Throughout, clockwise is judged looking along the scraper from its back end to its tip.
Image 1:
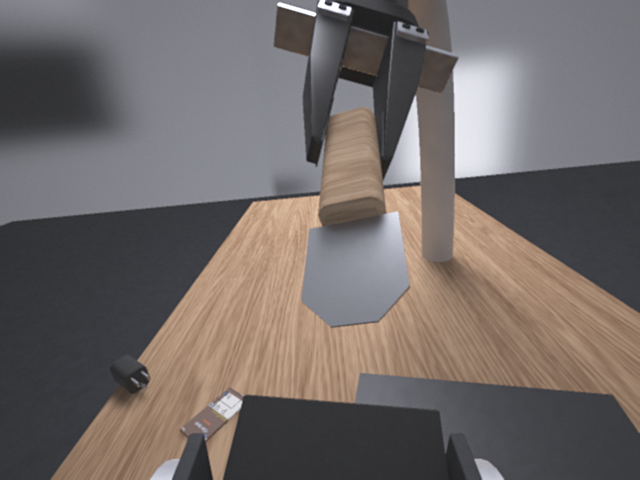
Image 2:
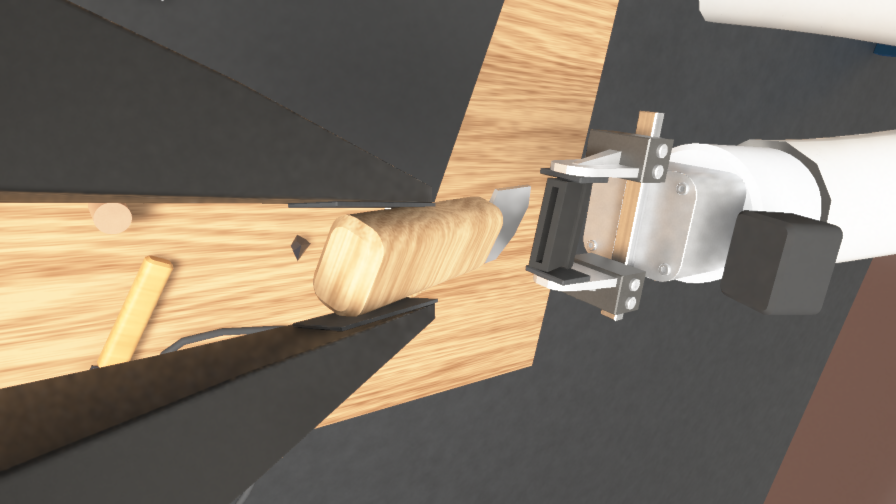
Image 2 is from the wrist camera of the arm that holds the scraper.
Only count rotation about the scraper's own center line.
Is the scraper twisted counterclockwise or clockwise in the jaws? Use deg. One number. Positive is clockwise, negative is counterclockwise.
+30

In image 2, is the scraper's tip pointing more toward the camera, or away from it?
away

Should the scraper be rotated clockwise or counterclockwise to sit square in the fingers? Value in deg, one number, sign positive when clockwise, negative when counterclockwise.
-30
